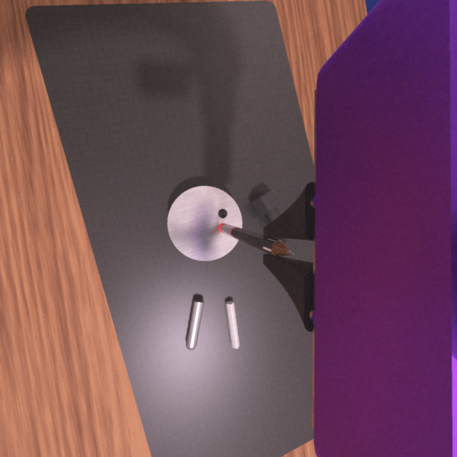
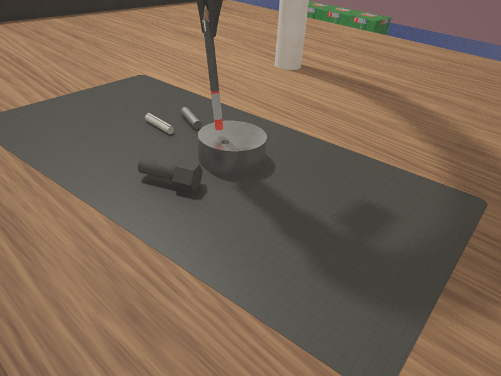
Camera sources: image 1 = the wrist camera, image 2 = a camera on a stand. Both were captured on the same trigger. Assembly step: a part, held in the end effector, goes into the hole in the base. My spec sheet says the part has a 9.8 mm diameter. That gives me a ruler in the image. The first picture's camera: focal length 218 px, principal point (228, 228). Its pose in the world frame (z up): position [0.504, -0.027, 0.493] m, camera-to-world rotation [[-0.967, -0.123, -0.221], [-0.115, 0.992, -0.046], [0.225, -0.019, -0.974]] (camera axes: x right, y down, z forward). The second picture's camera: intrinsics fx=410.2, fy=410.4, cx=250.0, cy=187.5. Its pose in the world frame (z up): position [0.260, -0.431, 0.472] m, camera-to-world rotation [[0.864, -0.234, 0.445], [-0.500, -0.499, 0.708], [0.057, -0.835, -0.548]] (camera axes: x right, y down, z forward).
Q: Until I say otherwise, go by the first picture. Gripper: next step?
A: Swing the part's back end 4° left and 7° up in the image, pivoting on its leading end. Shift the part 2.4 mm right and 15.8 mm up in the image. Then slide it straight in.
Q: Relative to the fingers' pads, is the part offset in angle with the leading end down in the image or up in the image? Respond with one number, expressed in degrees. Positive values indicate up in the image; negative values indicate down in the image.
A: 7
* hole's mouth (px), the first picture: (222, 213)
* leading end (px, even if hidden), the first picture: (222, 227)
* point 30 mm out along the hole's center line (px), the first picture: (228, 210)
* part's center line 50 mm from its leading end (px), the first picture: (237, 233)
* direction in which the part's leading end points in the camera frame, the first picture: [-0.29, -0.10, 0.95]
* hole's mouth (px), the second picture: (224, 142)
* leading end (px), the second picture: (219, 129)
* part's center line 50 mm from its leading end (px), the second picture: (214, 87)
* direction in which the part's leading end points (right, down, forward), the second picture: [0.07, 0.86, 0.50]
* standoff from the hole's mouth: 9.3 mm
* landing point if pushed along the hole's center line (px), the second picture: (219, 136)
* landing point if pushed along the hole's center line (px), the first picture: (220, 227)
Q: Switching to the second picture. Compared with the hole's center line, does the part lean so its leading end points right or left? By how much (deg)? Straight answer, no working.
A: right, 7°
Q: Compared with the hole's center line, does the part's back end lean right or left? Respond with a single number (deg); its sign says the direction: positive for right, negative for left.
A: -7
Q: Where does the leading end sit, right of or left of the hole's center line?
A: left
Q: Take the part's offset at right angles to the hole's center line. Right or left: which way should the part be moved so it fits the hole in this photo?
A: right
